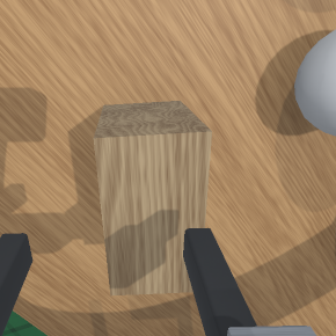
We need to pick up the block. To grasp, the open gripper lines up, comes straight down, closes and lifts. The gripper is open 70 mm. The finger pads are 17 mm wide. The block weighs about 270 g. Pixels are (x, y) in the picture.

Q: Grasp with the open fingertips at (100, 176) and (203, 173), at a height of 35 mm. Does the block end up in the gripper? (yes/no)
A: yes
